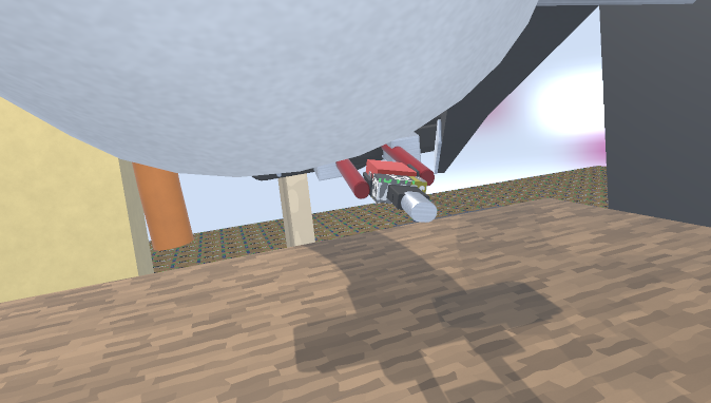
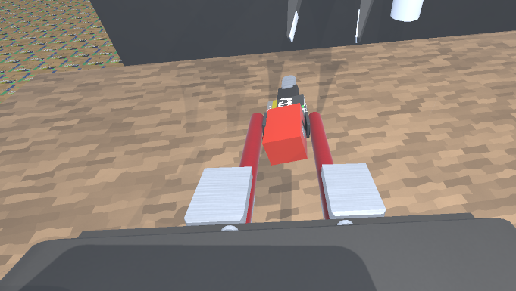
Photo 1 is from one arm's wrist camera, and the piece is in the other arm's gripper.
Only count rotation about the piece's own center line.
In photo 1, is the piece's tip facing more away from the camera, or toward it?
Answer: Toward
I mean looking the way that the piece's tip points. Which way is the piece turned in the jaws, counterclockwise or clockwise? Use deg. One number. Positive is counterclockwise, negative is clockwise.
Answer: 15
